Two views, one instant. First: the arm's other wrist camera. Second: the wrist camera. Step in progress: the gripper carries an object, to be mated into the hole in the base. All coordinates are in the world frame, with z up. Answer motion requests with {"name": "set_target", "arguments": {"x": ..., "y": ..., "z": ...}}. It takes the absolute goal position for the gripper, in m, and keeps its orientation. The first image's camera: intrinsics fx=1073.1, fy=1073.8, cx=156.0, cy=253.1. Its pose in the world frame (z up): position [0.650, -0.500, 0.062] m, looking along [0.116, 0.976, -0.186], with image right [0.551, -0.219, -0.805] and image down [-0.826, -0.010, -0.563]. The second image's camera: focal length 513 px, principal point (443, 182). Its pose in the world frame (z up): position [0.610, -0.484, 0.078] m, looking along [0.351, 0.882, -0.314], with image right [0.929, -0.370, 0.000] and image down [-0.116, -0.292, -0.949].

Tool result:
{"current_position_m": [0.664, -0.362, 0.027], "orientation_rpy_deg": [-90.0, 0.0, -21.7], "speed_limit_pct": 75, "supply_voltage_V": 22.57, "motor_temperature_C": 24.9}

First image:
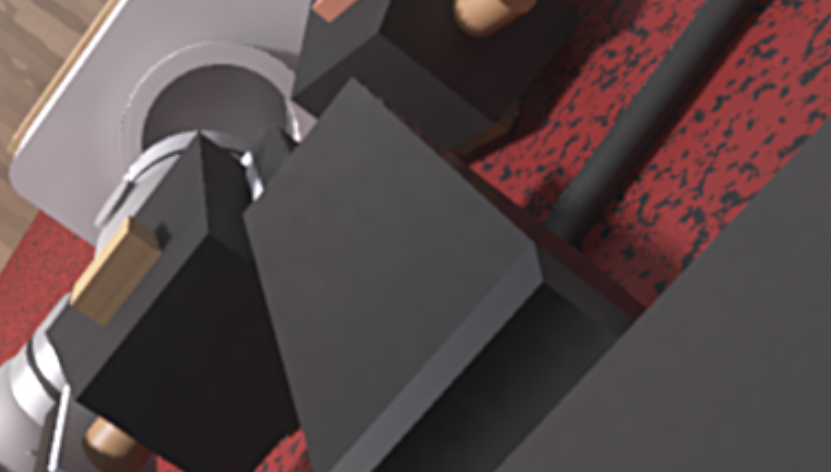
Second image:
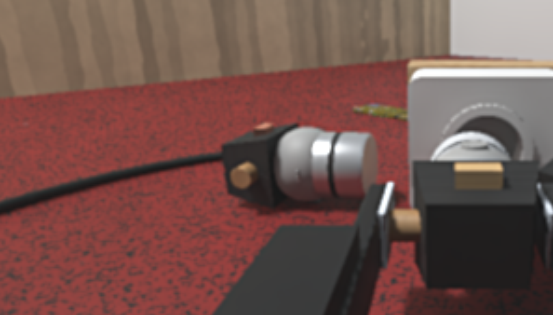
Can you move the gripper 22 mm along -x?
{"name": "set_target", "arguments": {"x": 0.642, "y": -0.362, "z": 0.027}}
